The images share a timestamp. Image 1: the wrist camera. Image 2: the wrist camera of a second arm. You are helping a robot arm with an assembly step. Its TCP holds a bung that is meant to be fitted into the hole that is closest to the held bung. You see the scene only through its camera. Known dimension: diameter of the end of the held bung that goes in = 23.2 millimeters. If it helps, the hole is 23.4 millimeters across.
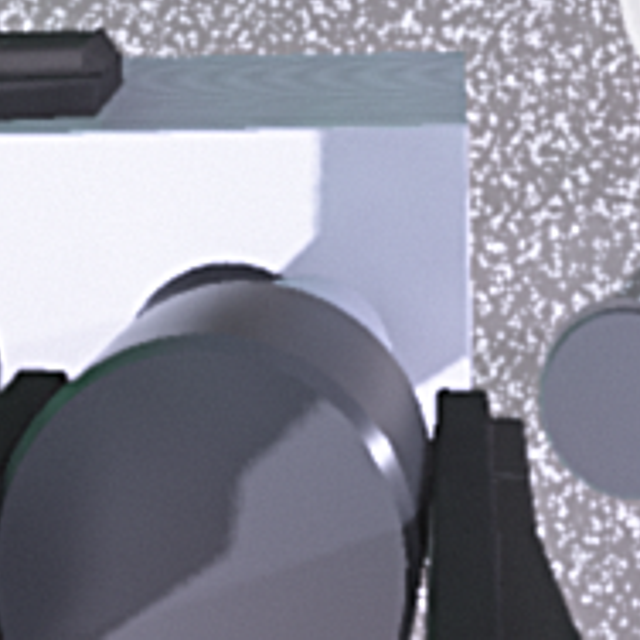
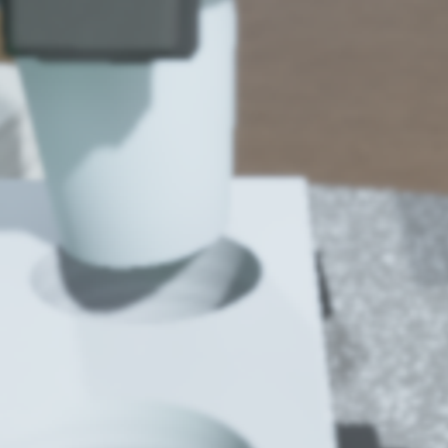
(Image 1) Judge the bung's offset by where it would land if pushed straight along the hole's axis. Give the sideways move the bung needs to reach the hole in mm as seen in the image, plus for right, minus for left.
-8 mm
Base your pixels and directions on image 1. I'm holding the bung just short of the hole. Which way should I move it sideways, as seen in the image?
Left.
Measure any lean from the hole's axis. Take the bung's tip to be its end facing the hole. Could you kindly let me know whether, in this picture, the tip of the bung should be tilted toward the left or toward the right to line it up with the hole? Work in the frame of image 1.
The tip should be tilted toward the left.
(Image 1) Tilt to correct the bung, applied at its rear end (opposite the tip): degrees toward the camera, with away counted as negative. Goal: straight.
-4°
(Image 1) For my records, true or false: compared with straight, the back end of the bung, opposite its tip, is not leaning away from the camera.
True
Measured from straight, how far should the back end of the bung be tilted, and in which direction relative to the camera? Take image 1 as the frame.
4°, away from the camera
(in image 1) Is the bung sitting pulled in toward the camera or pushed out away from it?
Pulled in toward the camera, 4 mm.
